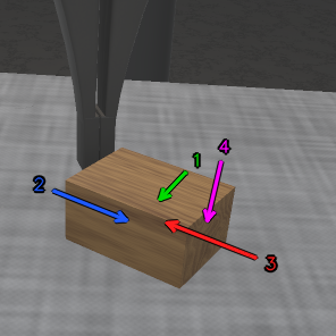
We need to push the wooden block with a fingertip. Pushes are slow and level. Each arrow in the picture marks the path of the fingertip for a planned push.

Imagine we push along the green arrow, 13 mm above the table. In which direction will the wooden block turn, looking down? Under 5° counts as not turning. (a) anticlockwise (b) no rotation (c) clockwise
b
